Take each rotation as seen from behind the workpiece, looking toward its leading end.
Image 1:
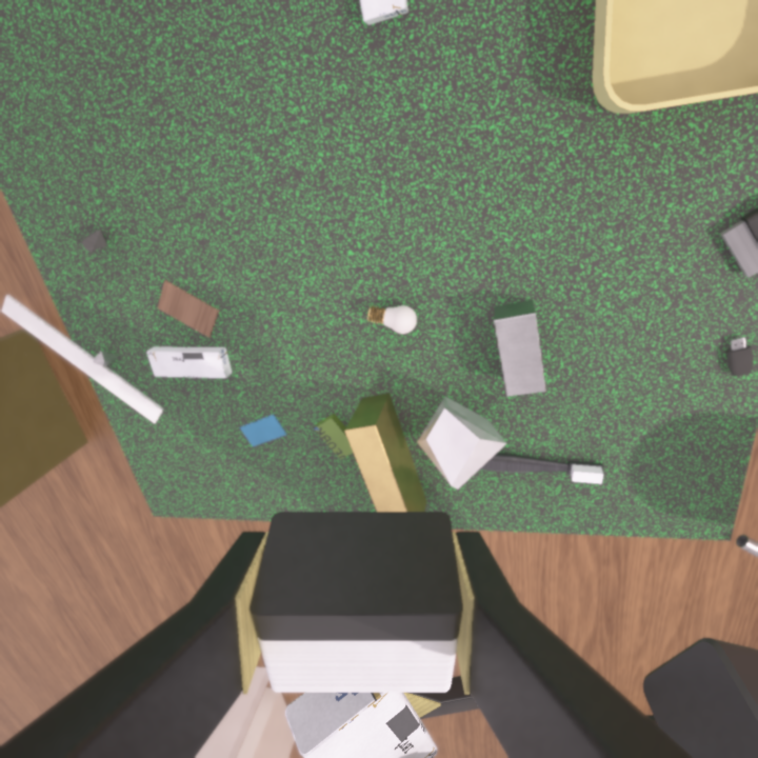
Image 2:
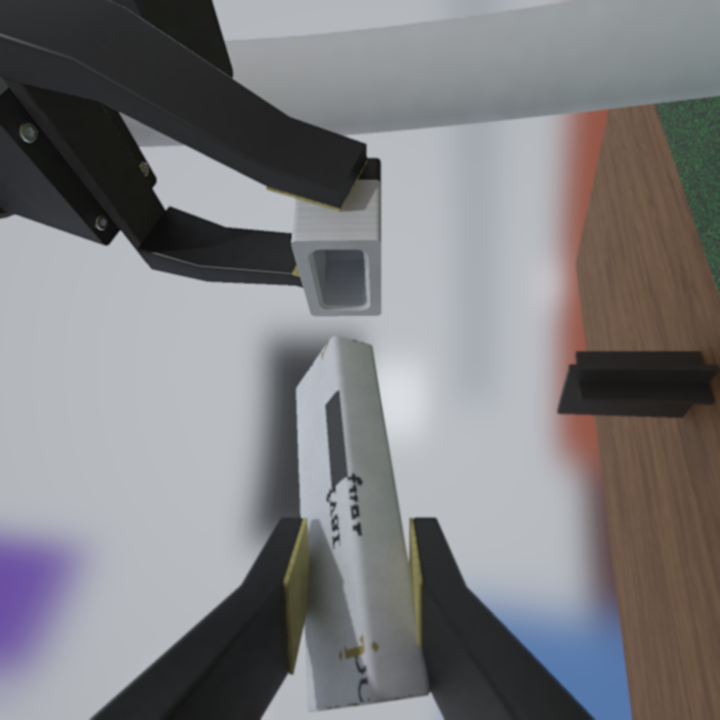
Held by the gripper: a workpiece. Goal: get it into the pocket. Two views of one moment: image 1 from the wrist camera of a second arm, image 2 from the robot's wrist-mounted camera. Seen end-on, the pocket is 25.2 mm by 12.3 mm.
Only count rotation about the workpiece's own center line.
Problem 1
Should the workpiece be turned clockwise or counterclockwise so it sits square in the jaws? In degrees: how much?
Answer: 30.2 deg counterclockwise
